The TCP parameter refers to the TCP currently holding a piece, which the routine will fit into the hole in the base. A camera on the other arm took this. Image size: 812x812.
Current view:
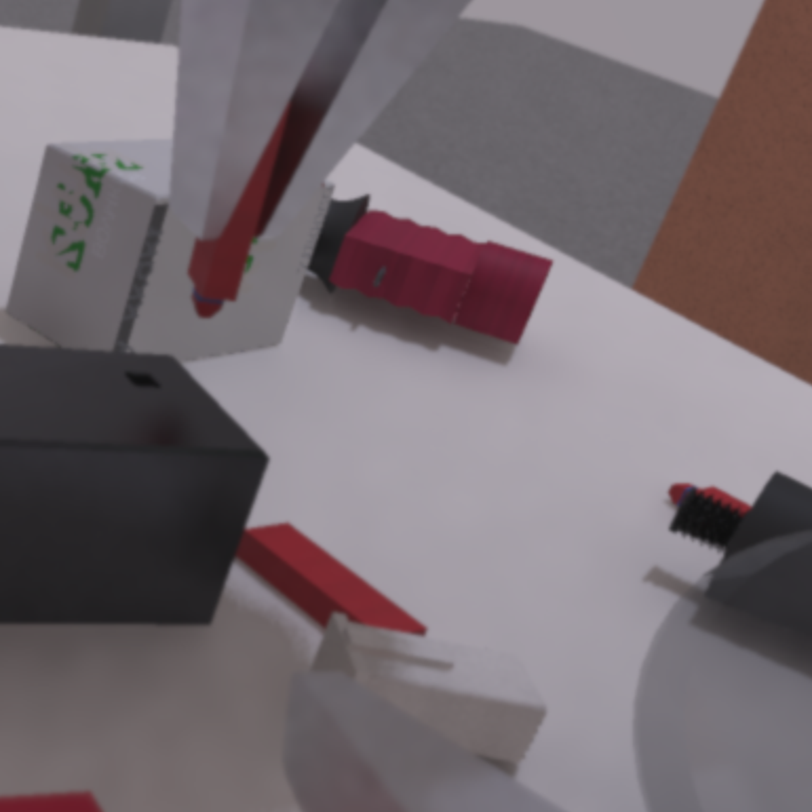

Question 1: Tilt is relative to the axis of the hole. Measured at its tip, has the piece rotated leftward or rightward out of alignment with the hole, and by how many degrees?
Rightward, 2°
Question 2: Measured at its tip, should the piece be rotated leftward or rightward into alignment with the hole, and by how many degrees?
Leftward, 2°
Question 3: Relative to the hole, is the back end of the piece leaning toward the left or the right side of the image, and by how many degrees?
Toward the left side, 2 degrees
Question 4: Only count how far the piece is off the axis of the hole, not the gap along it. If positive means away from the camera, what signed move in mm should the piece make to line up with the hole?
-11.1 mm
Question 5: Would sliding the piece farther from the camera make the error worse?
Yes
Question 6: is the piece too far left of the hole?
no
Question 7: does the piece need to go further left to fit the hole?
yes
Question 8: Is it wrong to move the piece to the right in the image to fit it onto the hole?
Yes
